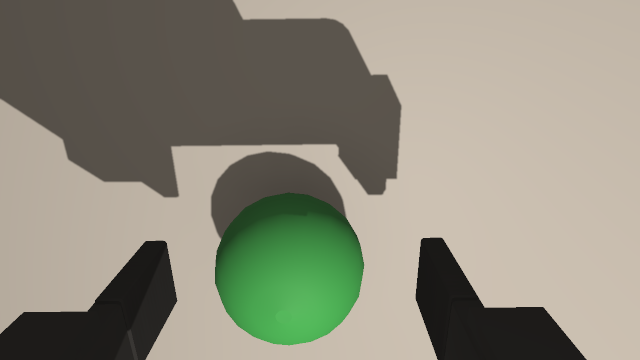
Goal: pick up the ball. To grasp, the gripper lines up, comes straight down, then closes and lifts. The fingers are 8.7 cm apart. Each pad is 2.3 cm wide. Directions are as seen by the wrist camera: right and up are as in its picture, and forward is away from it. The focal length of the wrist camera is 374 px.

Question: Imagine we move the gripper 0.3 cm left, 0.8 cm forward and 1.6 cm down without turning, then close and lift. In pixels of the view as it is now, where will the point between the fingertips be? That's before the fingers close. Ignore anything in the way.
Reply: (287, 307)

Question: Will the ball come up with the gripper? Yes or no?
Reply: No

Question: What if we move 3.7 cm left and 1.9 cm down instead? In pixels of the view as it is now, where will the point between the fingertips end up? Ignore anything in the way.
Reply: (192, 323)

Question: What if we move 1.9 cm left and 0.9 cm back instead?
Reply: (236, 277)

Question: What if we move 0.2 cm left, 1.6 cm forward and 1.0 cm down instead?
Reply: (291, 285)
